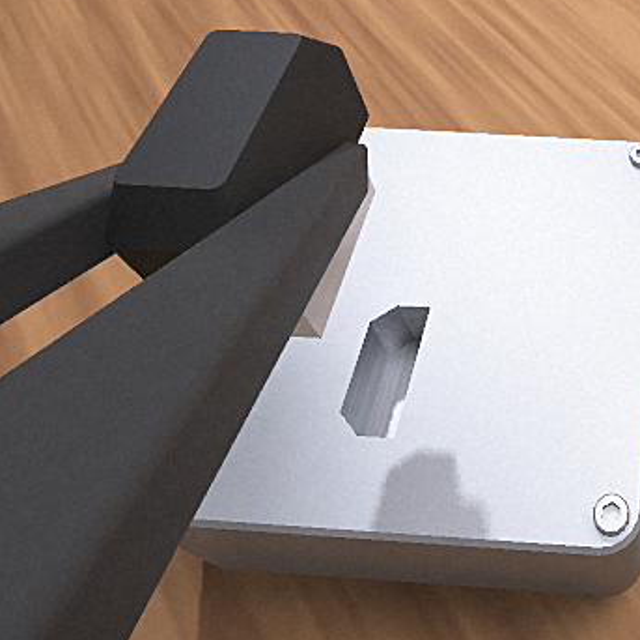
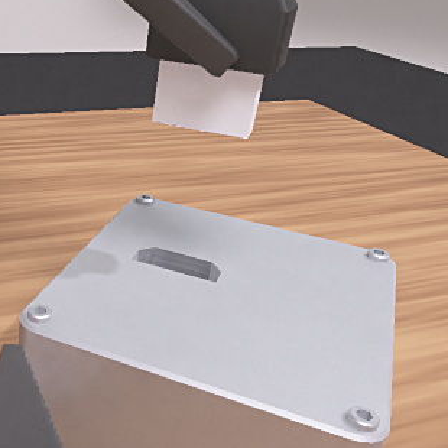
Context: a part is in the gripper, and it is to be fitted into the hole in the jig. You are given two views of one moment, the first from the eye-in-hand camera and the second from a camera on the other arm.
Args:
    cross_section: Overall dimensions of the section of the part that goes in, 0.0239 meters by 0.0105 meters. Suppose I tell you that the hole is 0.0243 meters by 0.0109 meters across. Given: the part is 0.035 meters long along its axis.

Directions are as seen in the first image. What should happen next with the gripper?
It's lined up and straight, so slide it straight in.
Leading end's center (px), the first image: (315, 257)
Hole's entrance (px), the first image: (384, 367)
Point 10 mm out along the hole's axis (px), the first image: (370, 344)
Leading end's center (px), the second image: (203, 124)
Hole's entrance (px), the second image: (178, 262)
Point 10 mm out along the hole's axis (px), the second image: (183, 231)
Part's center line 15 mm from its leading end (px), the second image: (214, 64)
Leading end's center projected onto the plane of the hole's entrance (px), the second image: (178, 262)
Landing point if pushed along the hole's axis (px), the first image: (384, 366)
